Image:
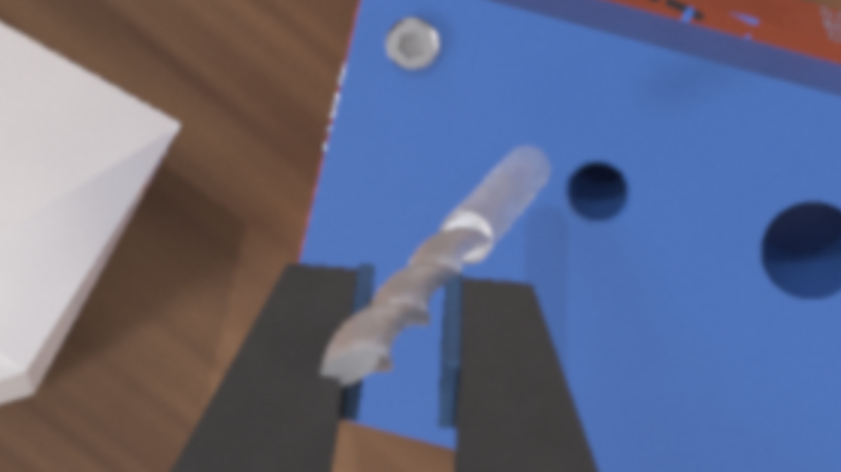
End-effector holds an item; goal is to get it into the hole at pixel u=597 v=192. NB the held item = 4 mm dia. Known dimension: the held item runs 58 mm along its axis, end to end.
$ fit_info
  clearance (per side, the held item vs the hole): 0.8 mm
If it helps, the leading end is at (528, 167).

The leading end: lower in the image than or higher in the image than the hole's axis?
higher
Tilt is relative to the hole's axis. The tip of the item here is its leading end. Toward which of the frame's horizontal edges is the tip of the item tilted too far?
Toward the bottom edge
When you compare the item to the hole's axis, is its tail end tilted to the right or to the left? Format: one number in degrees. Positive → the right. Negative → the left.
-6
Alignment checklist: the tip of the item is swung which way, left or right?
right
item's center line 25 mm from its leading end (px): (467, 235)
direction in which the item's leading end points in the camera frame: [0.15, -0.24, 0.96]
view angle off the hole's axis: 15°
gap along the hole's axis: 10.5 mm
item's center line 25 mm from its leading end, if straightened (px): (503, 251)
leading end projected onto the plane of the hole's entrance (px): (536, 138)
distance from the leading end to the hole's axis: 7.5 mm
